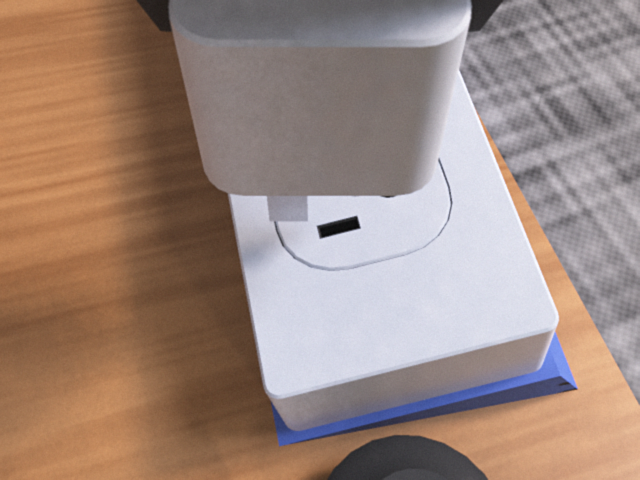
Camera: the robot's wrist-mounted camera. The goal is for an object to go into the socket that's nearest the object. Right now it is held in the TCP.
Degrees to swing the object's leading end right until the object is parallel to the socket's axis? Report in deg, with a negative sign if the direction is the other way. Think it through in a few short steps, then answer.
Leading end at (319, 186)
30 mm back along its center line: (319, 62)
If it were straight, that would be at (291, 66)
The difference has a component of 28.7 px right
At about 7.43 px/mm, that's 28.7 / 7.43 = 3.9 mm
Its rear end leans asin(3.9 / 30) = 7° that way, so its leading end points left
Answer: 7
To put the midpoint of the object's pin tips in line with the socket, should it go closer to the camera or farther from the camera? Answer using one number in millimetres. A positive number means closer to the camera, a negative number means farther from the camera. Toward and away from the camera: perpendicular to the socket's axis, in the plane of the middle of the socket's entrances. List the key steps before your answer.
Leading end at (319, 186), socket at (357, 191)
Gap along the axis ≈ 11.7 mm
Pushed straight in, it lands at (328, 220)
Its miss has a component of 23.0 px closer to the camera
Scale that way ≈ 4.65 px/mm
Offset = 23.0 / 4.65 = 4.9 mm
Answer: -4.9
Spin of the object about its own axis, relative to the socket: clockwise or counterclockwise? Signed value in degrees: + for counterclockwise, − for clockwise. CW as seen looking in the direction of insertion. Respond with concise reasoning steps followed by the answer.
Across its leading end, its midline runs from (271, 186) to (368, 186)
Matched to the socket, that would run from (272, 195) to (367, 178)
So it's rolled about 12° clockwise
Answer: -12
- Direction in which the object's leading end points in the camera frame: [0.00, 0.50, 0.87]
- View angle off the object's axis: 34°
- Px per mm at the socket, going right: 5.4
